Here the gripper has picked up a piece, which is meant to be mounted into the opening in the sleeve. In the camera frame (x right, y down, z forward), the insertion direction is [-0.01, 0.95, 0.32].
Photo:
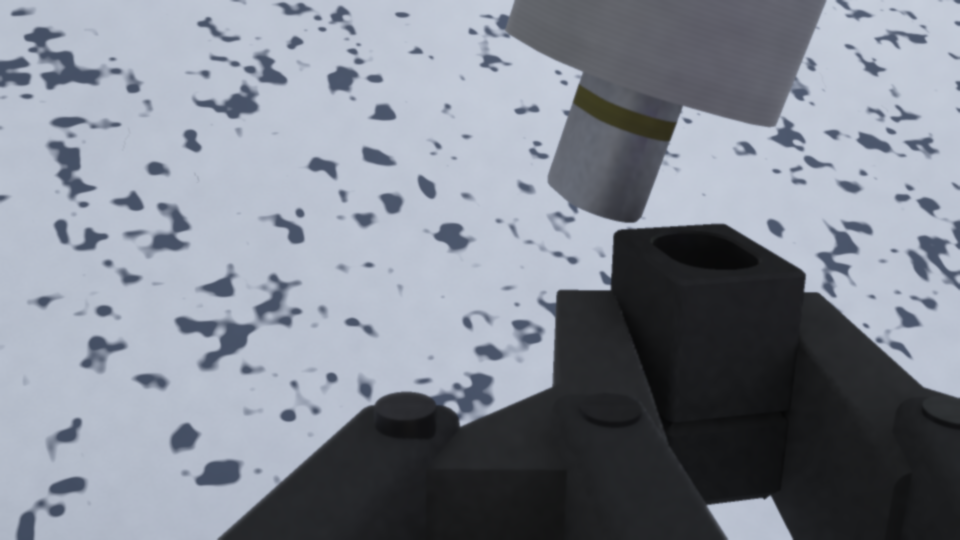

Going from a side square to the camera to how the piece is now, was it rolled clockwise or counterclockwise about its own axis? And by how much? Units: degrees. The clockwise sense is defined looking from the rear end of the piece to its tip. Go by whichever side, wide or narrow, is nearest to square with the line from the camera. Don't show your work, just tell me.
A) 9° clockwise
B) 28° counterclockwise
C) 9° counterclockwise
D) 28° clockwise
B
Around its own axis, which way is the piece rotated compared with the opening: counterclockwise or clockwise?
Counterclockwise
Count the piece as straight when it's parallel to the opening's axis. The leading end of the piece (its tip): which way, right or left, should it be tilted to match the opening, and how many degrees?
Right, 17°
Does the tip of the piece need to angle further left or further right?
Further right
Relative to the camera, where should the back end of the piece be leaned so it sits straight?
Toward the camera
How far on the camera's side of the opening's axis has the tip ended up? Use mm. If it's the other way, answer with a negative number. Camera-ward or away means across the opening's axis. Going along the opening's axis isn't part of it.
-1
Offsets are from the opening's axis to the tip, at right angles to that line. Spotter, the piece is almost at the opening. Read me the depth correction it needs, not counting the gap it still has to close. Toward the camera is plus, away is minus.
+1 mm
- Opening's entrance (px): (704, 249)
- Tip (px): (591, 200)
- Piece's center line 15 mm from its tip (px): (644, 52)
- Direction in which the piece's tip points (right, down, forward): [-0.30, 0.91, 0.30]
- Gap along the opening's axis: 4 mm
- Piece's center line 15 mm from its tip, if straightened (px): (598, 45)
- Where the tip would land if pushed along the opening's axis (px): (589, 239)
